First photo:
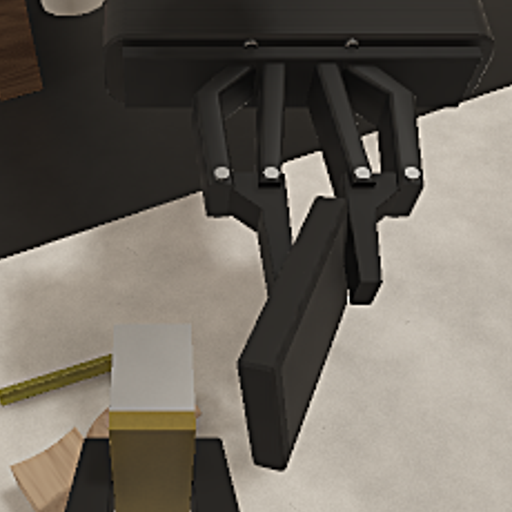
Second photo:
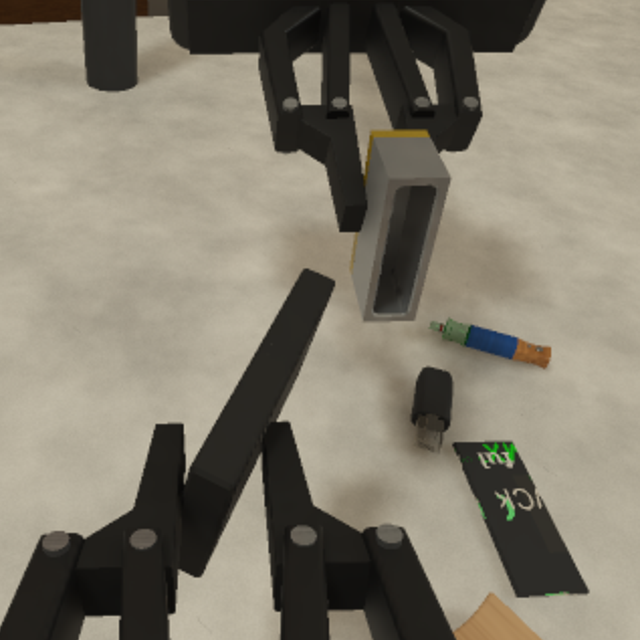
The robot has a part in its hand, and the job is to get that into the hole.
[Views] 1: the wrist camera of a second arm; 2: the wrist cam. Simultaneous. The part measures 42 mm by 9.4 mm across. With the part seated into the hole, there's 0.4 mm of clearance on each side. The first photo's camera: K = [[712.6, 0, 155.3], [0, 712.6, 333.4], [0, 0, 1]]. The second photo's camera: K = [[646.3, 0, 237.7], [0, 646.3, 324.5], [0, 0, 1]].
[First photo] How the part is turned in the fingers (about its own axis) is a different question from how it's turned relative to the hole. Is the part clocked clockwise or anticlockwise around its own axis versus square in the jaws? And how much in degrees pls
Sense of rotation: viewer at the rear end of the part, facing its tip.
clockwise, 12°
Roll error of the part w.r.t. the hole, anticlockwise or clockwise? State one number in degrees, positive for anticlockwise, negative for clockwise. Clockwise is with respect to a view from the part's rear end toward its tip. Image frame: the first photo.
-12
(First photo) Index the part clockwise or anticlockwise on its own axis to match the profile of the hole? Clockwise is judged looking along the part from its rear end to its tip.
anticlockwise
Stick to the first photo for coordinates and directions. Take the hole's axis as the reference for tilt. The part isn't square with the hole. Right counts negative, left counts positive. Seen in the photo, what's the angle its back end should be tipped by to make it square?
24°
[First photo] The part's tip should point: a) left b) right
b
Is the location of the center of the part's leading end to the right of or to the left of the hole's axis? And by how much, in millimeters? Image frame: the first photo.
right, 25 mm
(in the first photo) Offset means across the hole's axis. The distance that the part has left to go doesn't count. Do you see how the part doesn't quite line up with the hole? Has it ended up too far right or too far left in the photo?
It's ended up too far right.
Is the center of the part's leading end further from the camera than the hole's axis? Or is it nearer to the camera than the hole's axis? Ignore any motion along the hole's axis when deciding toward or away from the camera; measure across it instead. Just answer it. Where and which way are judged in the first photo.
further
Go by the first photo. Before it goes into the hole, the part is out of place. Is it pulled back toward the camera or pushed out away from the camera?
Pushed out
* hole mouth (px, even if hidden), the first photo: [152, 397]
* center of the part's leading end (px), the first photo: [261, 422]
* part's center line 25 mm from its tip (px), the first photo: [290, 352]
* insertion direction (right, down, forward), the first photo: [0.00, 0.73, -0.68]
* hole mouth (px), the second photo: [403, 256]
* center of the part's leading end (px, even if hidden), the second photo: [300, 326]
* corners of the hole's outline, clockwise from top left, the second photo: [397, 187], [438, 187], [407, 314], [372, 315]
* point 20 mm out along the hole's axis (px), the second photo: [420, 304]
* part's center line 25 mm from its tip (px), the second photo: [269, 386]
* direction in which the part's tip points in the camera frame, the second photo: [0.38, -0.61, 0.70]
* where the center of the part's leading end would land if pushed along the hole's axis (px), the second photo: [297, 310]
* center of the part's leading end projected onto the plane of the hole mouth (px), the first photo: [264, 445]
